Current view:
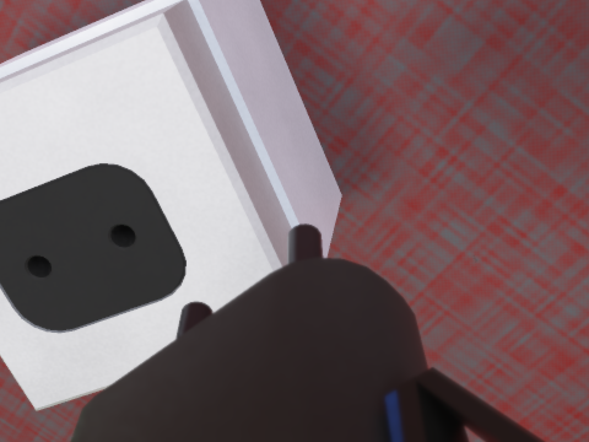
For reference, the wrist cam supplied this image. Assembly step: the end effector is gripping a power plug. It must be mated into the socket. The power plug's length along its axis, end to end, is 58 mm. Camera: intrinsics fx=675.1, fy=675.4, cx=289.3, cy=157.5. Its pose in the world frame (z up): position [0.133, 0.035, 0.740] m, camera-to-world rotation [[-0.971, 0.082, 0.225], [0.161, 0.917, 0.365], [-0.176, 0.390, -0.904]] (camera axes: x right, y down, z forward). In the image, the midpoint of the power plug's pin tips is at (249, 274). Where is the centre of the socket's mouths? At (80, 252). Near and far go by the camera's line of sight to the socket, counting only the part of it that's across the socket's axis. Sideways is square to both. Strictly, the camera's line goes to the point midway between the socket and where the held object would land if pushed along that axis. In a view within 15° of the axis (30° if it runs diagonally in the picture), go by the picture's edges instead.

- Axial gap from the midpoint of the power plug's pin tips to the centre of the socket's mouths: 37.9 mm

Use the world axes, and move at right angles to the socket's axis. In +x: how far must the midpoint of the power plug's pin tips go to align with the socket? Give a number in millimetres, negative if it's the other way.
+40.0

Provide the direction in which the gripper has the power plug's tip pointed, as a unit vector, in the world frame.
[0.16, -0.11, -0.98]
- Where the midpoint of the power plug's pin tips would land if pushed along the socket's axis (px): (271, 170)

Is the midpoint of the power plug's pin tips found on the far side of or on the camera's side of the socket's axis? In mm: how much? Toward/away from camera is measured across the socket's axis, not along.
Camera's side, 33.7 mm
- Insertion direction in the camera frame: [0.05, -0.35, 0.94]
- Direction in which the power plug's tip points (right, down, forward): [0.00, -0.47, 0.88]
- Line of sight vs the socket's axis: 34°
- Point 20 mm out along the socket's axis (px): (39, 309)

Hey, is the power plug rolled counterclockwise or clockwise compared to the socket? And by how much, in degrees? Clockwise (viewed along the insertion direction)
Counterclockwise, 18°

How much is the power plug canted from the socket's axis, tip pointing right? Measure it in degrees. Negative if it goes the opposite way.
-6

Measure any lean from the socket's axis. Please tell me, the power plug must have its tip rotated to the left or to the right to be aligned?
To the right.
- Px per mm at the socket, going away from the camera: 4.4

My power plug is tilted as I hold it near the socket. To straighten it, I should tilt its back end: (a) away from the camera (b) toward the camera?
b
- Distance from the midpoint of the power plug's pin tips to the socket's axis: 42.1 mm
